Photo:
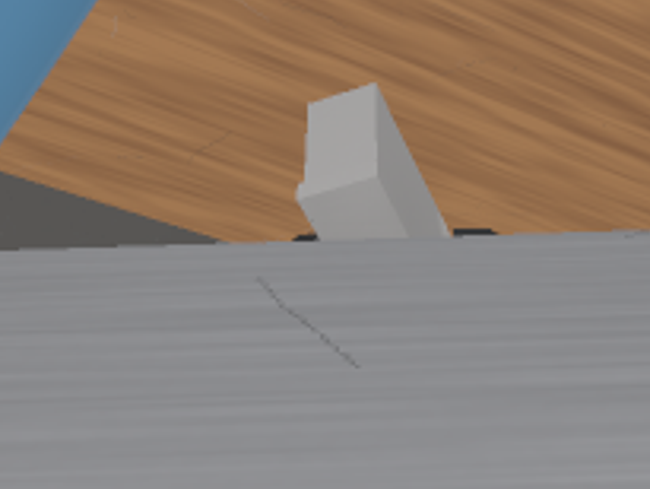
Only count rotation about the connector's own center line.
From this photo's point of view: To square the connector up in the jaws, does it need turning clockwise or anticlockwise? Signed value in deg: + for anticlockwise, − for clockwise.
-19
